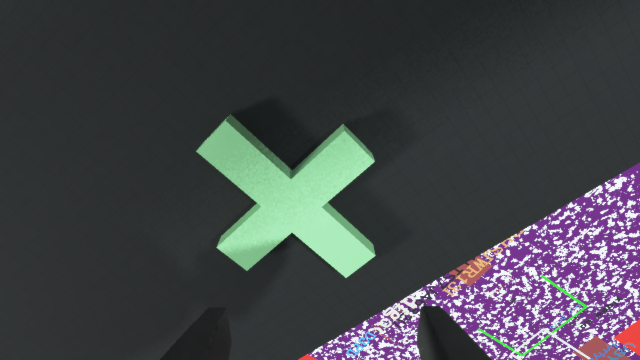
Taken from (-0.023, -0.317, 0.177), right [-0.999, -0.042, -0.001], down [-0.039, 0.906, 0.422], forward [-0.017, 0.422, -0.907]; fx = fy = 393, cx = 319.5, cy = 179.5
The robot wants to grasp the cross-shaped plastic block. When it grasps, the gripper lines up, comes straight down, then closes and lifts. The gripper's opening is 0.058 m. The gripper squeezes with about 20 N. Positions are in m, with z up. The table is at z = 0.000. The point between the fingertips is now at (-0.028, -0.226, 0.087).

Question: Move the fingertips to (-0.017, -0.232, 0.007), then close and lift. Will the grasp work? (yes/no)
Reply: no

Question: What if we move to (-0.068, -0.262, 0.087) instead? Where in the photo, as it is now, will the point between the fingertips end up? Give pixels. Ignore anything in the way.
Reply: (478, 231)

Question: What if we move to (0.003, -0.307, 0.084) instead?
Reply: (200, 43)

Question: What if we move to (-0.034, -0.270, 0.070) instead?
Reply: (350, 173)

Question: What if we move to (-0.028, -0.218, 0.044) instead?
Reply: (322, 261)

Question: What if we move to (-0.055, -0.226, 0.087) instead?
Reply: (411, 327)

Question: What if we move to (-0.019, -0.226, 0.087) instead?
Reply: (293, 323)
